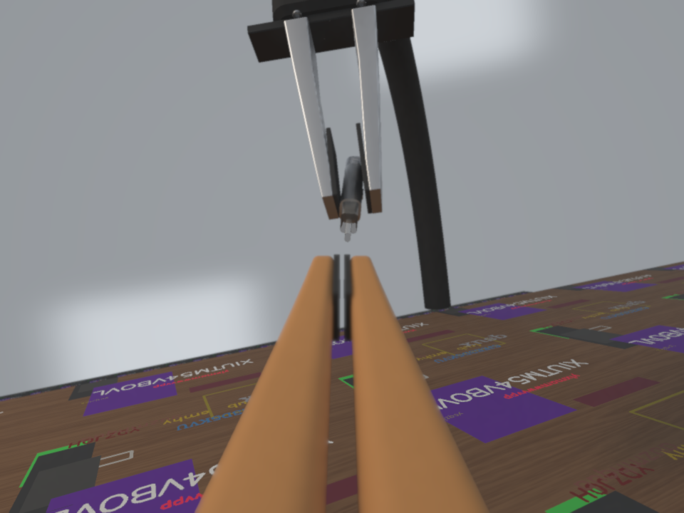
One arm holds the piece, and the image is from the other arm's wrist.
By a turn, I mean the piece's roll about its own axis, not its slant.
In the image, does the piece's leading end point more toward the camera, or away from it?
Toward

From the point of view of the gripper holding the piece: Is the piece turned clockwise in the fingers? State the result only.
No

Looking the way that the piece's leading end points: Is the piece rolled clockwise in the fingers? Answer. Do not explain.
No

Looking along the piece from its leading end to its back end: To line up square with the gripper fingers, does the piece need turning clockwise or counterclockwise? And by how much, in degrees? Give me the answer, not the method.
Counterclockwise, 11°
